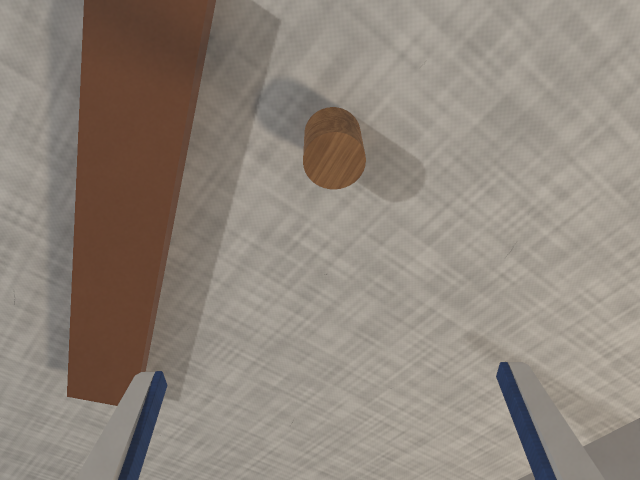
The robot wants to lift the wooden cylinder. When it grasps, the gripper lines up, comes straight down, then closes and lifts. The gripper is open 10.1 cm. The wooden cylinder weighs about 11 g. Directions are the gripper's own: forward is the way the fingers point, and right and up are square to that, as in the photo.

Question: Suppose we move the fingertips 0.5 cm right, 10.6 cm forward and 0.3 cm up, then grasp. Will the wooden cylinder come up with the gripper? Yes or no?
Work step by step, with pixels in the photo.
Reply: Open fingertips: [231, 194] and [439, 188]
Their height above the table: 1.9 cm
Way in: clear.
Between the pads: nothing. They close 0.4 cm to the side of it.
Answer: No
